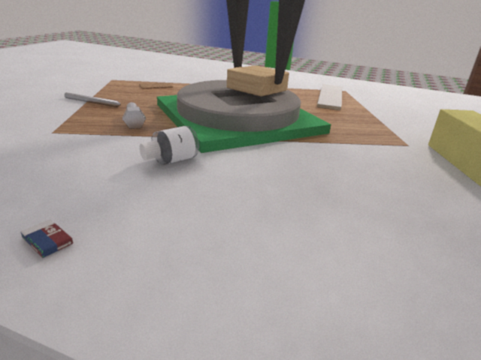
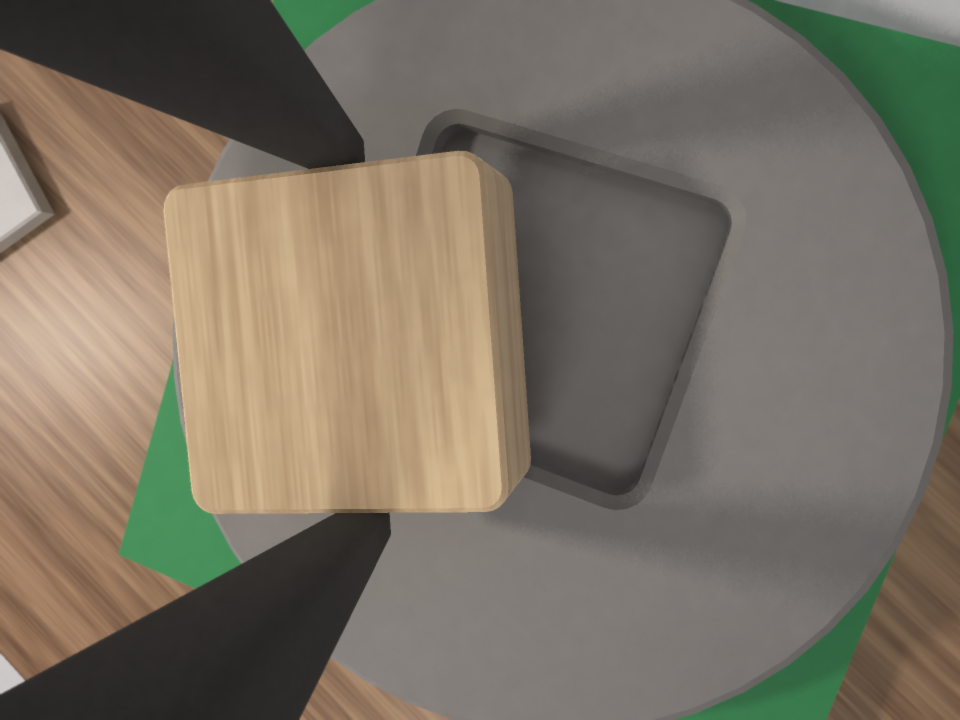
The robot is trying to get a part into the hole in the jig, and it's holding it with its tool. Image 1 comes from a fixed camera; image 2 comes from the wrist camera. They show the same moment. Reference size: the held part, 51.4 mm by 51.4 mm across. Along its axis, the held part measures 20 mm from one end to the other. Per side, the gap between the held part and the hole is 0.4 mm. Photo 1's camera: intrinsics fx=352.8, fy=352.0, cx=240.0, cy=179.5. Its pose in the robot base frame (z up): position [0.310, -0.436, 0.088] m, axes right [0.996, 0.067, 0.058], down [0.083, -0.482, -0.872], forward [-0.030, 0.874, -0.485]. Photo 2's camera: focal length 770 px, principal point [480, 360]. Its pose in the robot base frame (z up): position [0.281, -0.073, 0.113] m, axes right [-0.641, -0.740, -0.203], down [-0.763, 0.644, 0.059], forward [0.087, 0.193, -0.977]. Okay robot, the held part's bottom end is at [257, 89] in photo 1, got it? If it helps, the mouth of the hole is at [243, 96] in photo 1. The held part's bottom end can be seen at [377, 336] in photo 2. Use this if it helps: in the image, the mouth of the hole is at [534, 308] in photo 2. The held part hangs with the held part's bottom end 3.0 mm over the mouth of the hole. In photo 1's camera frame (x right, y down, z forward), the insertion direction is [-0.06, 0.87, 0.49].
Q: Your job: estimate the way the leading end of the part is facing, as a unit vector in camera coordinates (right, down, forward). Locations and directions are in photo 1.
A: [-0.06, 0.89, 0.45]
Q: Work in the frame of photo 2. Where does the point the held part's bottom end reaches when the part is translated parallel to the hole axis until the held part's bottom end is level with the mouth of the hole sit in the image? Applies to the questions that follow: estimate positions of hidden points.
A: [382, 335]
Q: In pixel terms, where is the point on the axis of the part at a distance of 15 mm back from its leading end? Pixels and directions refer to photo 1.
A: [258, 75]
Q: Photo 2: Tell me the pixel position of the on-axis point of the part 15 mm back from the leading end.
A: [341, 341]
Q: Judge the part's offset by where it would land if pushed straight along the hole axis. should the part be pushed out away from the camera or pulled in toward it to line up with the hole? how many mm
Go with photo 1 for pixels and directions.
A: pulled in toward the camera, 23.3 mm
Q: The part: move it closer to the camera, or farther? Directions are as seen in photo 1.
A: Closer
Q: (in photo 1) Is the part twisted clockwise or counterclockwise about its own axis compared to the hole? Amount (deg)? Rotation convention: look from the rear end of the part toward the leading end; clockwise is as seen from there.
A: 22.5° counterclockwise
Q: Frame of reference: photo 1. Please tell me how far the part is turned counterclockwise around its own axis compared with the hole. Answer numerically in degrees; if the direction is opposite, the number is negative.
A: 22.5
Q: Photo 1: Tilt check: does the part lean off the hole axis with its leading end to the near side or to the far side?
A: near side
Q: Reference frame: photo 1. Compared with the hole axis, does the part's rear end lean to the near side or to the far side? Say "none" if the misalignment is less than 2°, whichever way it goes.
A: far side
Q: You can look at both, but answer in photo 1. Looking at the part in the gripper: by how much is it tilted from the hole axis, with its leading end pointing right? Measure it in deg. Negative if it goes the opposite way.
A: -0.1
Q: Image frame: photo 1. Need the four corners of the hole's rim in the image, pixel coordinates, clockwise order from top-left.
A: [211, 91], [252, 88], [276, 101], [231, 105]
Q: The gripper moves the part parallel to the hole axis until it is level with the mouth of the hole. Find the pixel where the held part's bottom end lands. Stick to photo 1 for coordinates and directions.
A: [256, 91]
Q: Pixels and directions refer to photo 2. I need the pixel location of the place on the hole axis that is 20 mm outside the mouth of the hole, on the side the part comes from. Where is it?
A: [516, 307]
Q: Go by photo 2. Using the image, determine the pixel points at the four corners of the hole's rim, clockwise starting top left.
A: [440, 114], [741, 204], [631, 505], [351, 400]
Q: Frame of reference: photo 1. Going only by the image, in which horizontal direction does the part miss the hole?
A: Rightward
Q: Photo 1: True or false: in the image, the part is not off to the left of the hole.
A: True
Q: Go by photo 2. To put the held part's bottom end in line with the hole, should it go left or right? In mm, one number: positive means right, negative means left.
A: 27.1
